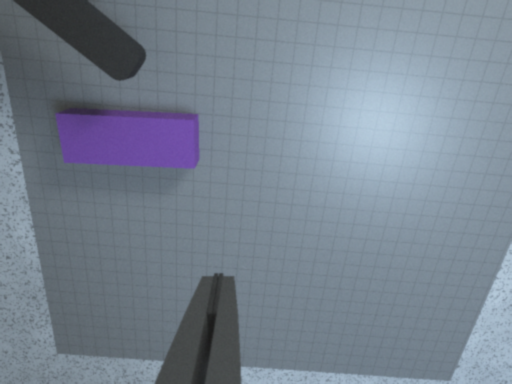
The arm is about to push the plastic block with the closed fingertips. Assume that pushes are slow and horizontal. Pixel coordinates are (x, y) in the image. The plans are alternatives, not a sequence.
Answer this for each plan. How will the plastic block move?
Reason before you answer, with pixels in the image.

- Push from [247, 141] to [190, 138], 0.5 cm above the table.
Center of mass: [132, 138]
The line of the push goes through the center of mass.
That leaves almost no lever to turn it.
Answer: It slides along with almost no turn.

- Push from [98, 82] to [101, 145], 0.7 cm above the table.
Center of mass: [132, 138]
Looking along the push, its line passes 2.3 cm right of the center of mass.
Pushing on the right turns it counterclockwise.
Answer: It slides, and turns counterclockwise by about 35° (seen from above).
